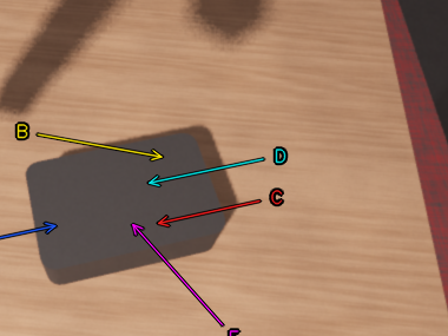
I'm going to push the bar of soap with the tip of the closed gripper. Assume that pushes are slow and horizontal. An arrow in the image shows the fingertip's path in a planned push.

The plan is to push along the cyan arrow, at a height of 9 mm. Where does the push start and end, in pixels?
From [263, 159] to [149, 182]

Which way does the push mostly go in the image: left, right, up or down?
left

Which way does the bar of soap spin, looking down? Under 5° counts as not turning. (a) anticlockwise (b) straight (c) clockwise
a
